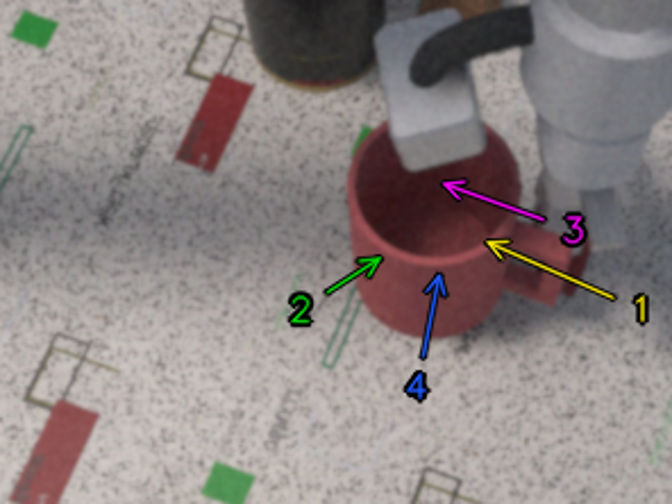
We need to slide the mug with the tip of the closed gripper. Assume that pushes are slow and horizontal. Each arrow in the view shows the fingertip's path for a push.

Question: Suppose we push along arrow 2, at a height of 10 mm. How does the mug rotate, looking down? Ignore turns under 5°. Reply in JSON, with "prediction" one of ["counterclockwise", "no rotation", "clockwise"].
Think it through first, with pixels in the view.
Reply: The push goes from (327, 292) to (379, 258).
In the view, it goes mostly right.
The center of mass is at (443, 241). Projected to the push's height, it's at (441, 263).
The push's line passes above the center of mass.
Pushing right, above the center of mass, turns it clockwise.
Answer: {"prediction": "clockwise"}
